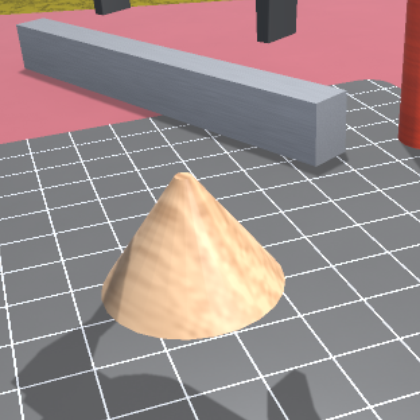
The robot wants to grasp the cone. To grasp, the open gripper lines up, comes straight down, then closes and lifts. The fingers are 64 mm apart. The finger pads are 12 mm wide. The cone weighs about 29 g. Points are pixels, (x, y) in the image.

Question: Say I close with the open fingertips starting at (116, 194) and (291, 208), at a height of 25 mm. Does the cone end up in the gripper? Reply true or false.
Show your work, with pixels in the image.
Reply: Way in: clear.
The fingers overlap it by 10 mm from their tips.
They meet a corner or a slope.
That's too steep for friction to hold.
Answer: false
